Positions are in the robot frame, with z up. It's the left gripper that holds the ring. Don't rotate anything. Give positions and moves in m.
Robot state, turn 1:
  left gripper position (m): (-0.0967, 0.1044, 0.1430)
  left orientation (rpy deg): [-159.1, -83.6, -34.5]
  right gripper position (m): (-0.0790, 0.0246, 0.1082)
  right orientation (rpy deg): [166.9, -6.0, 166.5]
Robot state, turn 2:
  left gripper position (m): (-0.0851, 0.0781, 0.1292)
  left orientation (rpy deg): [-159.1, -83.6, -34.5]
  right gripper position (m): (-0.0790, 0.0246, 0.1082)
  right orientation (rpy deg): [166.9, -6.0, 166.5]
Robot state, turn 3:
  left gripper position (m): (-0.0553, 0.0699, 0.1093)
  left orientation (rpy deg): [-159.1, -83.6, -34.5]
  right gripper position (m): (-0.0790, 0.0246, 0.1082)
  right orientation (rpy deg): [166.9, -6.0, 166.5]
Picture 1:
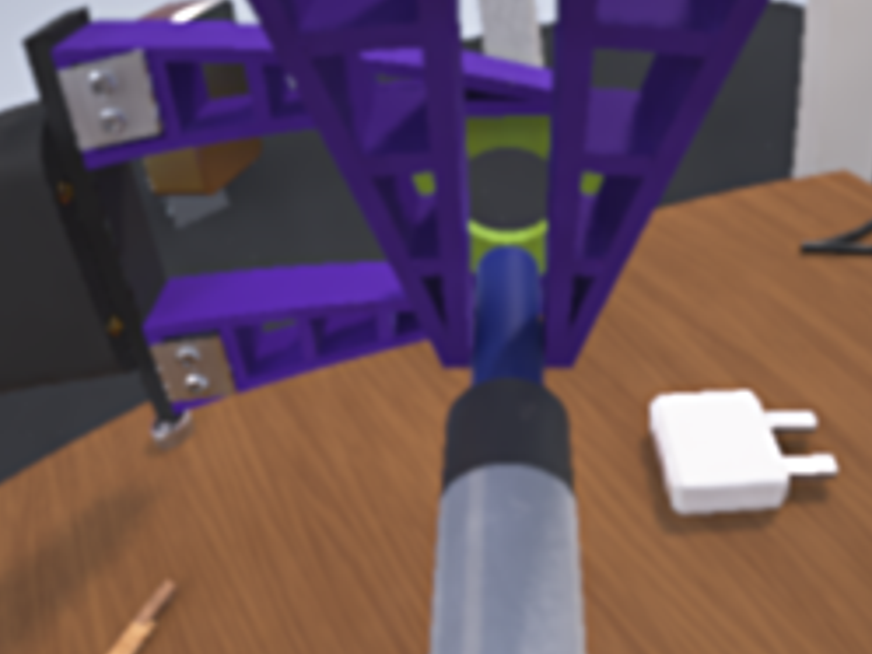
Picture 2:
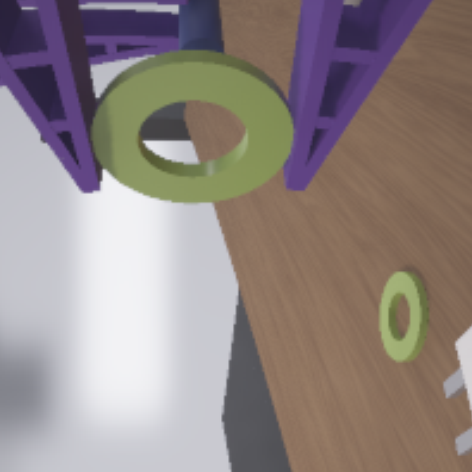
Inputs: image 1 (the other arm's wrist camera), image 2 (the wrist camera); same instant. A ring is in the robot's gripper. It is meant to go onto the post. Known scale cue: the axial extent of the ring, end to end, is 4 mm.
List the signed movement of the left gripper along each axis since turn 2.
(0.0298, -0.0082, -0.0199)
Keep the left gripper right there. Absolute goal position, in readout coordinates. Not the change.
(-0.0553, 0.0699, 0.1093)
